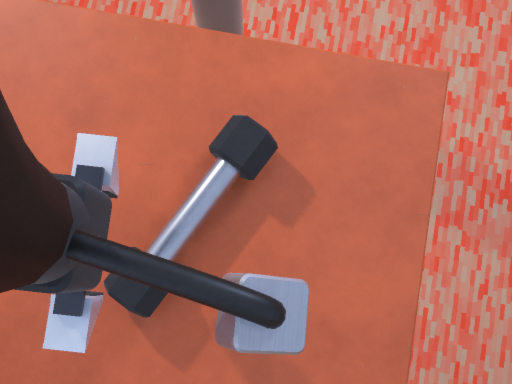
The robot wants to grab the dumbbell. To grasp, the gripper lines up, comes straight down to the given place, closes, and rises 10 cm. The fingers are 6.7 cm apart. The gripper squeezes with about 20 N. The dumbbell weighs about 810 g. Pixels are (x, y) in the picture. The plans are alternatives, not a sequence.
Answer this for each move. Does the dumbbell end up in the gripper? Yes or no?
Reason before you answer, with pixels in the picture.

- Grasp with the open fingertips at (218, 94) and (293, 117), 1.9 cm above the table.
Way in: clear.
Between the pads: nothing. They close 0.7 cm to the side of it.
Answer: No

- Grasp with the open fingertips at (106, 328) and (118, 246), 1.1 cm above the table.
Way in: clear.
The fingers overlap it by 2.9 cm from their tips.
They meet a corner or a slope.
That's too steep for friction to hold.
Answer: No
